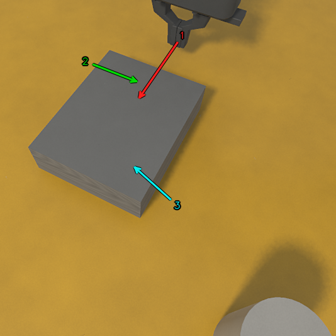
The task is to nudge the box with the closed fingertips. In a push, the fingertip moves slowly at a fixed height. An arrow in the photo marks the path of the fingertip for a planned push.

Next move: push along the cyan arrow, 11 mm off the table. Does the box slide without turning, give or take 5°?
No.
